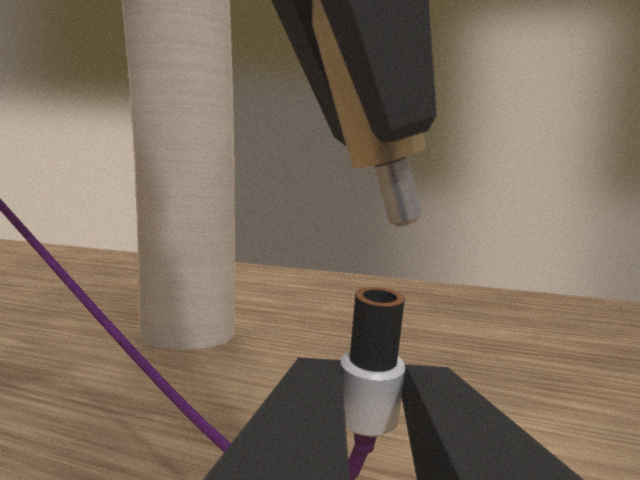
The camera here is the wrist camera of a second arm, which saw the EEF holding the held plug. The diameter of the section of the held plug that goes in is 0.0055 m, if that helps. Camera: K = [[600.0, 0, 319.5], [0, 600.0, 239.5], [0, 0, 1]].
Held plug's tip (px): [406, 222]
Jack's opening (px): [379, 296]
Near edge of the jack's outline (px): [379, 303]
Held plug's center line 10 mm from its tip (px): [390, 163]
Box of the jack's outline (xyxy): [362, 289, 397, 303]
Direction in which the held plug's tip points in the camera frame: [0.28, 0.94, 0.20]
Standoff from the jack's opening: 13.2 mm
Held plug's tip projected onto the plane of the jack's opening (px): [397, 297]
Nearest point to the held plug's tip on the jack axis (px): [387, 221]
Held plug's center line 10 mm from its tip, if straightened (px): [413, 161]
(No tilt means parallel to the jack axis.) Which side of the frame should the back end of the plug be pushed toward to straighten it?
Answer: Right
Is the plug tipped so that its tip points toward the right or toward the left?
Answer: Its tip points toward the right.
